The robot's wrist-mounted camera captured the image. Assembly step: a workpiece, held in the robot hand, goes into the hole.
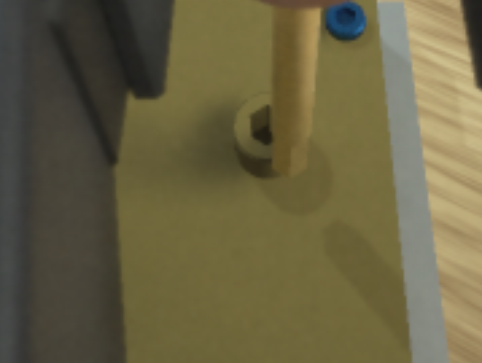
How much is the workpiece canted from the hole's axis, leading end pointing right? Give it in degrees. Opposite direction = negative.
-3
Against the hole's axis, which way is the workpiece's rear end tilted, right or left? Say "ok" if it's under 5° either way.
ok
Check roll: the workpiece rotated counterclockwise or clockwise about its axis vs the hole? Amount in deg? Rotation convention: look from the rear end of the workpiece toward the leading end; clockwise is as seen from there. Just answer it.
0°
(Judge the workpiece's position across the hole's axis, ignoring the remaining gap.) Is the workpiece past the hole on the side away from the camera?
No
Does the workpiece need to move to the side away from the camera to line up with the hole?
Yes
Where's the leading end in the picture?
[289, 159]
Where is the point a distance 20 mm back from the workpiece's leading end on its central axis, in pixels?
[292, 88]
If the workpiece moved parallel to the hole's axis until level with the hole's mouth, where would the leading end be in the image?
[289, 165]
